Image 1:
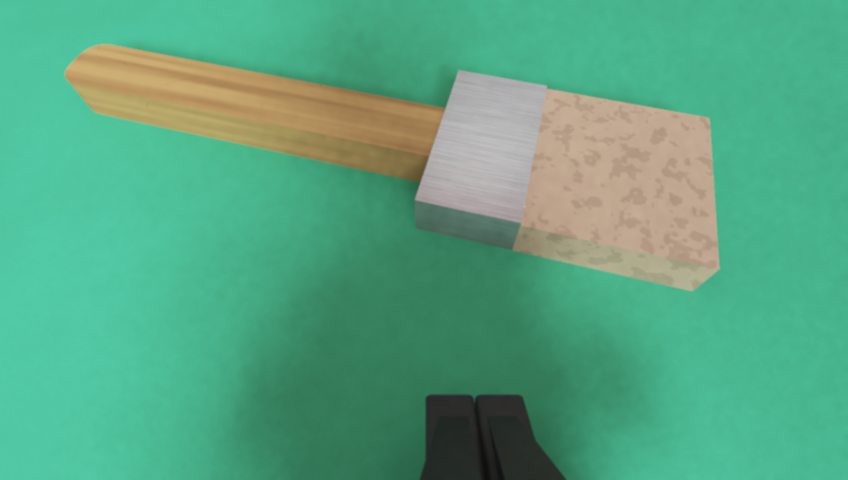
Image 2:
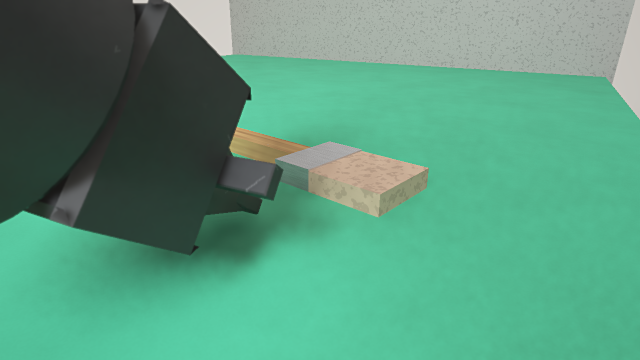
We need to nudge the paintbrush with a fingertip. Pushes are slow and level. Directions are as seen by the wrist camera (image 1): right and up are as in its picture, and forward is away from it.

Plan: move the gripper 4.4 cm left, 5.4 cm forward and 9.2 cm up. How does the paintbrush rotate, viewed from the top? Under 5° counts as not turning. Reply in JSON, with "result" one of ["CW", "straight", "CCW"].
{"result": "CW"}
